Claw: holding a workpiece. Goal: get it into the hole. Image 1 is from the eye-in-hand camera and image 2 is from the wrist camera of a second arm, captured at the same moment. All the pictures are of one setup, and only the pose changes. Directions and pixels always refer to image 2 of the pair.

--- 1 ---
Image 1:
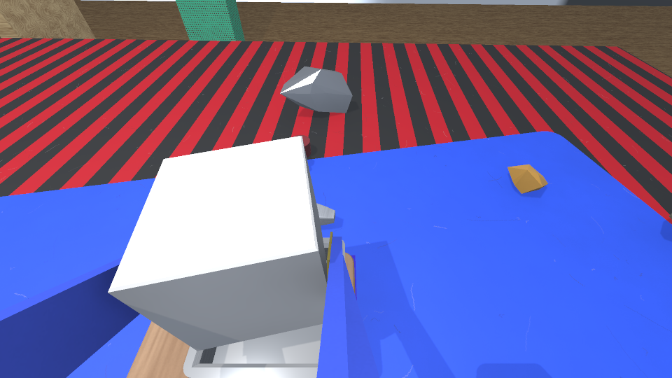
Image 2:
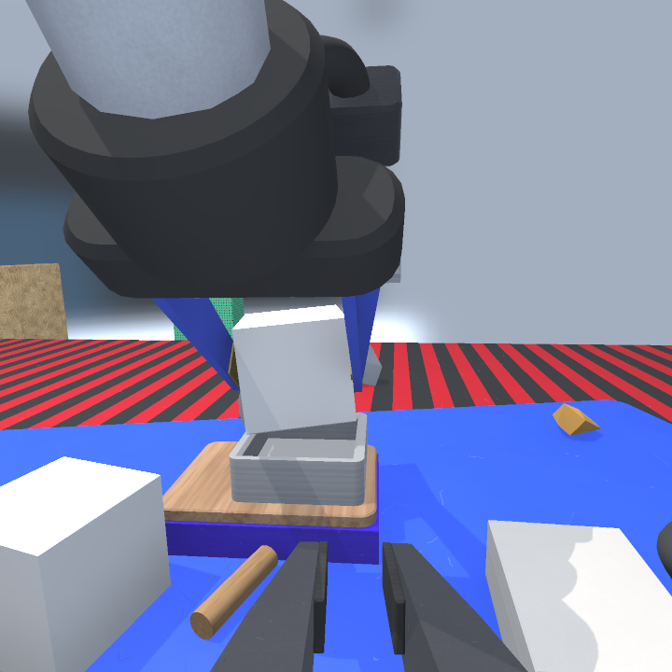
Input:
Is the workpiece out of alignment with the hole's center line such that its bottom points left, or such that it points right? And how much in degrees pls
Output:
Right, 4°
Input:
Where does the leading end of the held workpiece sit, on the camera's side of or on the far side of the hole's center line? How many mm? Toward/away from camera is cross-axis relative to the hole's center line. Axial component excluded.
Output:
Far side, 7 mm
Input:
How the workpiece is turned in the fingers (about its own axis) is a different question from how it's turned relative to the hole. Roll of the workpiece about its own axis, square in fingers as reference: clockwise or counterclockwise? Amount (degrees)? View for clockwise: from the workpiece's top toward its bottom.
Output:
Counterclockwise, 10°
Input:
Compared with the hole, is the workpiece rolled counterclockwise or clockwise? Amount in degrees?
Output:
Counterclockwise, 10°

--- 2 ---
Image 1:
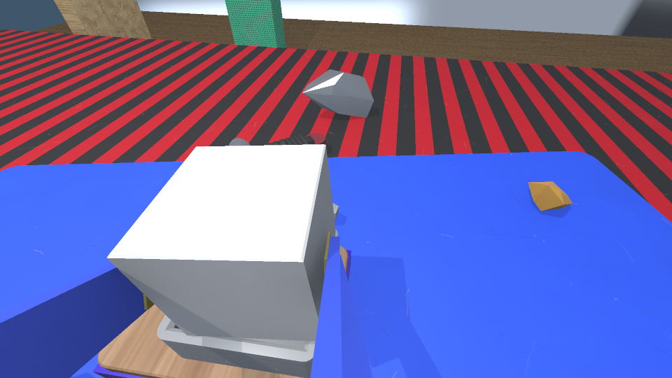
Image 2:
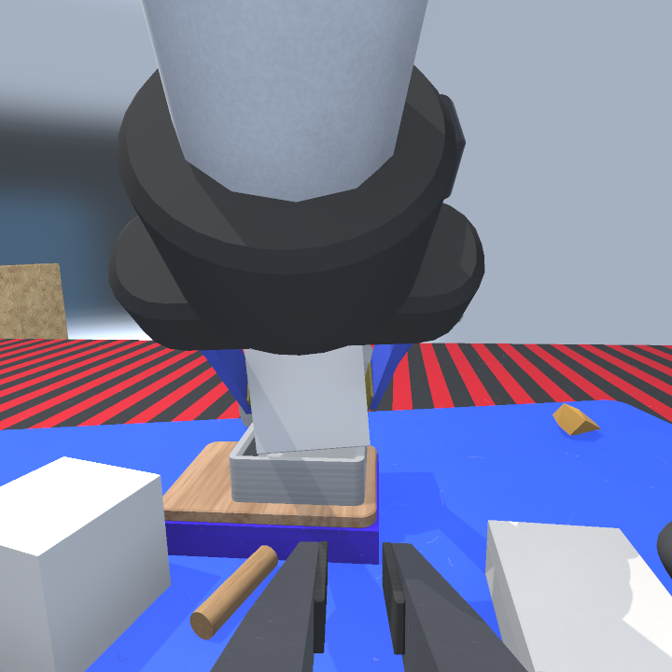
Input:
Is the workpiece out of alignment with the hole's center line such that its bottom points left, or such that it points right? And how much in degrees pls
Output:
Right, 4°
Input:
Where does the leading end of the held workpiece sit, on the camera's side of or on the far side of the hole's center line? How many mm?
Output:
Camera's side, 3 mm
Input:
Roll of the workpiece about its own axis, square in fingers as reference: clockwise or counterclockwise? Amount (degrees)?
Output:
Clockwise, 4°
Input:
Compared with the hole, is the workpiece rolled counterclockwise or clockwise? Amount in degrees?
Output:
Counterclockwise, 4°
